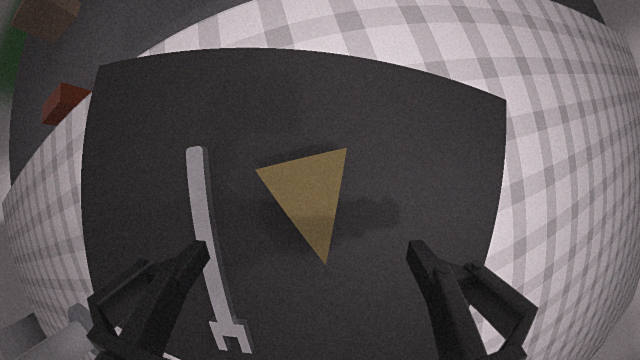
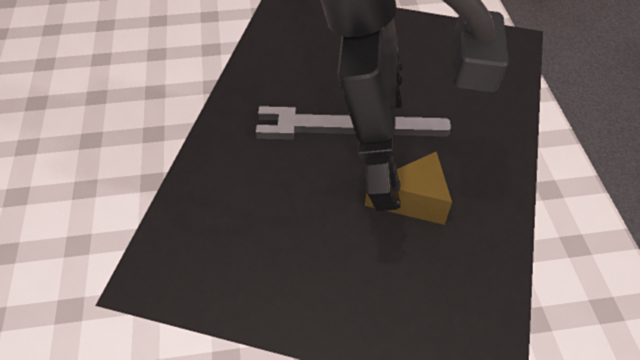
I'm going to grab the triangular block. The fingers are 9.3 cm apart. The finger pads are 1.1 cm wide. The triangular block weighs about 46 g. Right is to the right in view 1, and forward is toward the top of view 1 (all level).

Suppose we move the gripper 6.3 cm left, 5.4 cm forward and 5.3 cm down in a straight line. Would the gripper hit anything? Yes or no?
Yes
